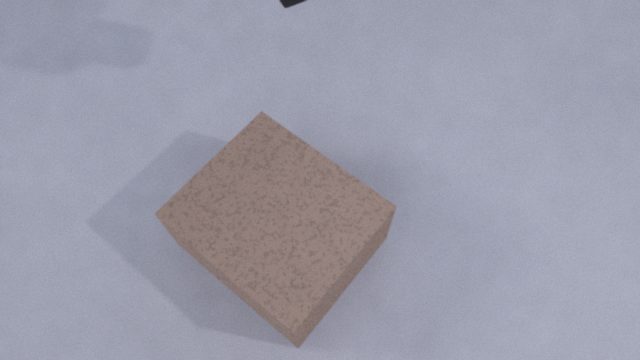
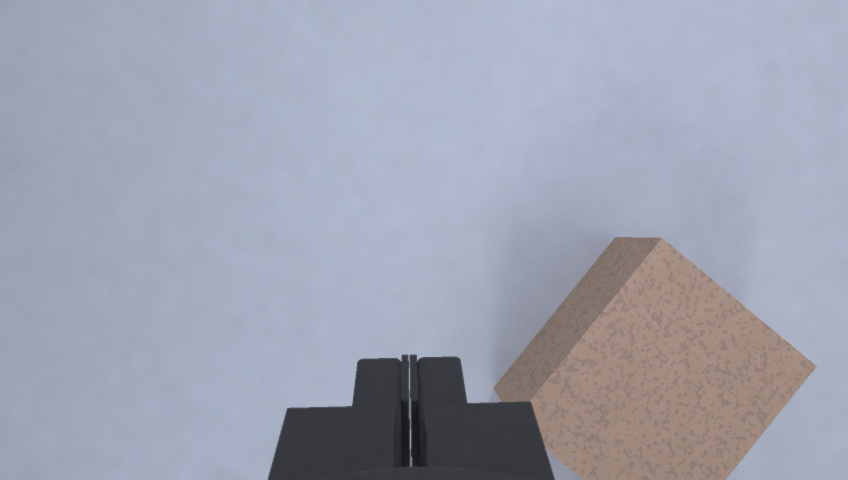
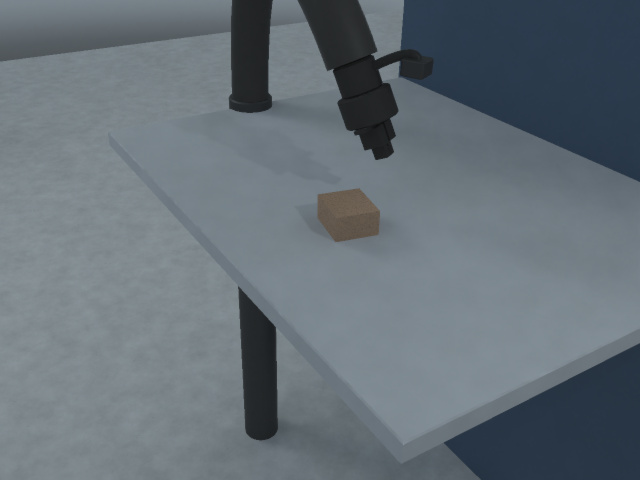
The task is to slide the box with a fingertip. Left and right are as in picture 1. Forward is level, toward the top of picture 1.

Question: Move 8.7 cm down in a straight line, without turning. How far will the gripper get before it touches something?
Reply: About 7.9 cm
